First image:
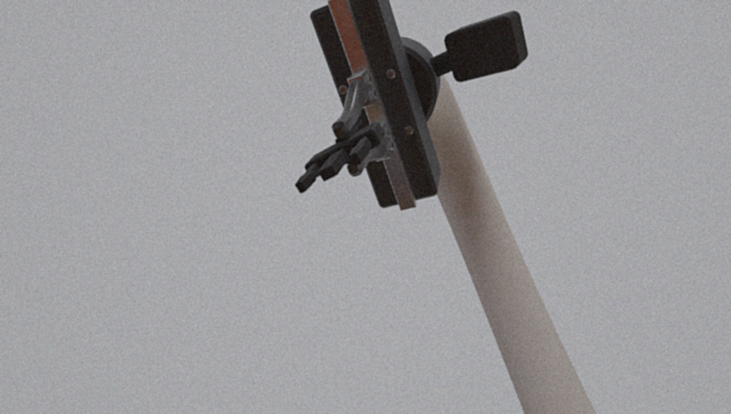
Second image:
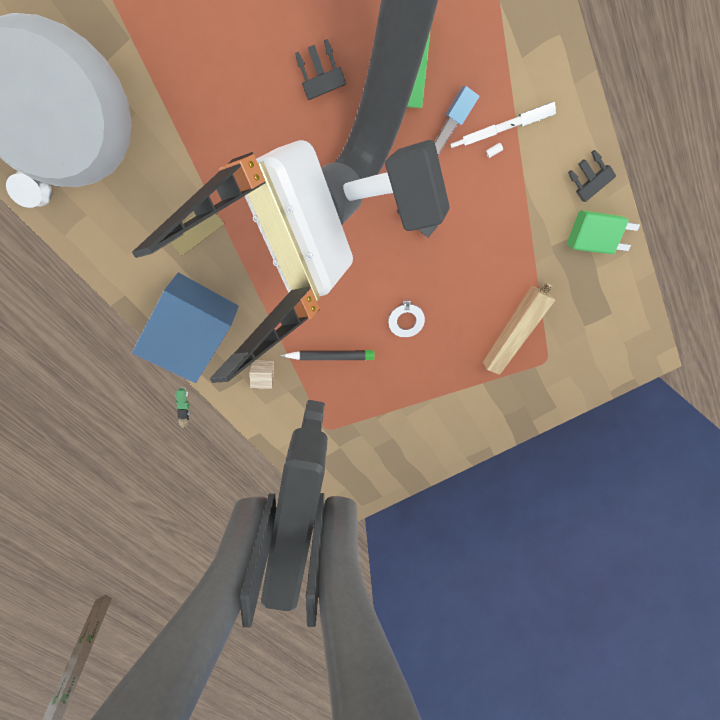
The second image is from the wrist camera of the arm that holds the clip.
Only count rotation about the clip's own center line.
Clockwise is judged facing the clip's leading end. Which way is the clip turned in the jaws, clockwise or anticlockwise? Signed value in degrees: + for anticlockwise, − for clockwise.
11
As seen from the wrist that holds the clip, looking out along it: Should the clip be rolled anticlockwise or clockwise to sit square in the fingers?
anticlockwise
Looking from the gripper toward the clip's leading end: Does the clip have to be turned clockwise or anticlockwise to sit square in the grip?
anticlockwise
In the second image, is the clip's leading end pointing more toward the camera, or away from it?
away
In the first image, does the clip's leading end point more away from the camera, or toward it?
toward
